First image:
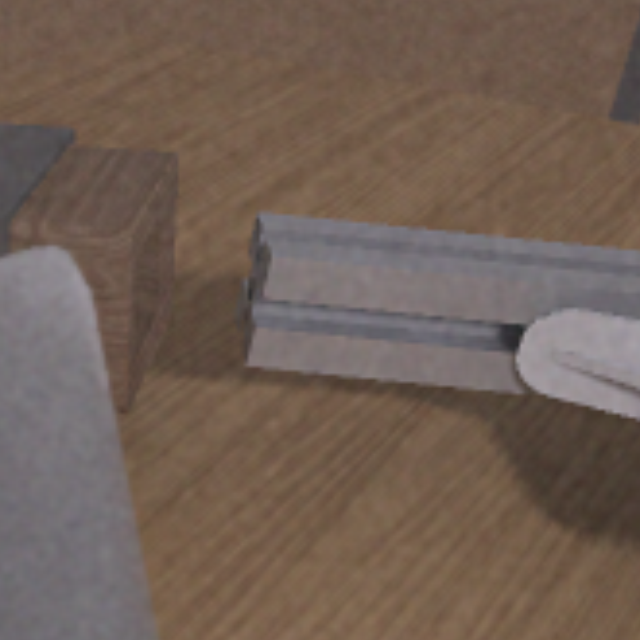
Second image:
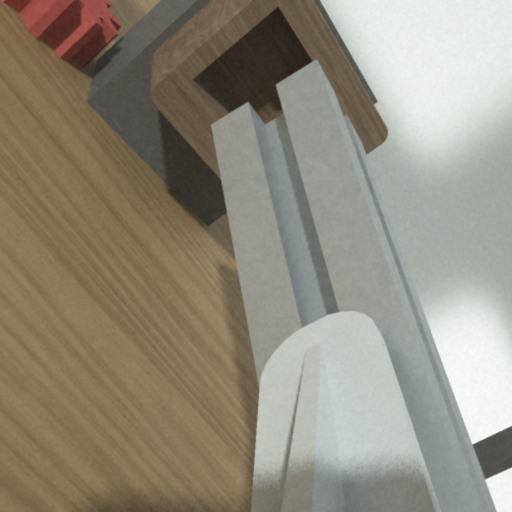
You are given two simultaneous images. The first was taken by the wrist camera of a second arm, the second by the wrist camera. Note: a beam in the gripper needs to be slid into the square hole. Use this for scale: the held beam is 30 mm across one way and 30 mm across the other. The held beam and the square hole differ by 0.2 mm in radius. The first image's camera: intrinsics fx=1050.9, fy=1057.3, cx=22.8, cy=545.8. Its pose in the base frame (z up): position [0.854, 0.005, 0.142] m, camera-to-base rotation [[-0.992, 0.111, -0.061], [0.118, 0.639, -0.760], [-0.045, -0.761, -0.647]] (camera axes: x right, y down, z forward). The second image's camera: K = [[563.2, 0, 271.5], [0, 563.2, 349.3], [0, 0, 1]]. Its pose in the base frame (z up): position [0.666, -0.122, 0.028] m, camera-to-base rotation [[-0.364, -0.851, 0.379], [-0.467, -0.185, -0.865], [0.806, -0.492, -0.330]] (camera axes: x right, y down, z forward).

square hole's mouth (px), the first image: (146, 287)
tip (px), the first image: (251, 288)
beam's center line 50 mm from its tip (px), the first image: (439, 307)
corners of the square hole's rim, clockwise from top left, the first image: (161, 209), (157, 312), (132, 365), (134, 258)
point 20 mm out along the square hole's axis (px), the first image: (220, 295)
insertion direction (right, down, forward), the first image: [-0.95, -0.17, 0.27]
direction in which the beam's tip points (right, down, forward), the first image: [-1.00, -0.10, -0.01]
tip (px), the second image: (289, 133)
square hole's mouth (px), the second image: (265, 88)
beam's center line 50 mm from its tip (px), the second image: (332, 286)
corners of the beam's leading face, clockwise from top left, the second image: (211, 124), (316, 59), (361, 142), (268, 193)
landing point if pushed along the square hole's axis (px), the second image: (275, 95)
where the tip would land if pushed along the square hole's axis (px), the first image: (149, 277)
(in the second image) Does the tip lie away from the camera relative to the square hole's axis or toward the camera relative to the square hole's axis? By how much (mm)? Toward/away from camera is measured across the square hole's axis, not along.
away, 2.8 mm
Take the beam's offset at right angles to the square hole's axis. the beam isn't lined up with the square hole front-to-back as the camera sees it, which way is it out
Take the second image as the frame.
back, away from the camera
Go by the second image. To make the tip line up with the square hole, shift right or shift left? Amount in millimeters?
left, 2.1 mm
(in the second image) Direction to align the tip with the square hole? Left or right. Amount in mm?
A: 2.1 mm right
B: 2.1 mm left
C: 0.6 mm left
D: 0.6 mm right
B
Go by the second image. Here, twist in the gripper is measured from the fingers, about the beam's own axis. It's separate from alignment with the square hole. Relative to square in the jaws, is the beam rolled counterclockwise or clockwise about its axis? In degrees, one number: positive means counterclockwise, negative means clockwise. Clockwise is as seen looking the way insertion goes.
-1
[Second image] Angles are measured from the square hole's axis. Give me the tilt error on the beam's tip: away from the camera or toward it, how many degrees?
Toward the camera, 16°
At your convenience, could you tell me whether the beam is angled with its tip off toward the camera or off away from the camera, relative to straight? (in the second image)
Toward
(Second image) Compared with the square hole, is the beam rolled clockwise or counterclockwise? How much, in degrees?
clockwise, 4°
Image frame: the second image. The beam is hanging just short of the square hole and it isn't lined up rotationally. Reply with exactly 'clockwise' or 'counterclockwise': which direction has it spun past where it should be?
clockwise
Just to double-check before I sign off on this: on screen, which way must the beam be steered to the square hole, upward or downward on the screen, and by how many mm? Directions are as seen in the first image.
Downward, 2.6 mm
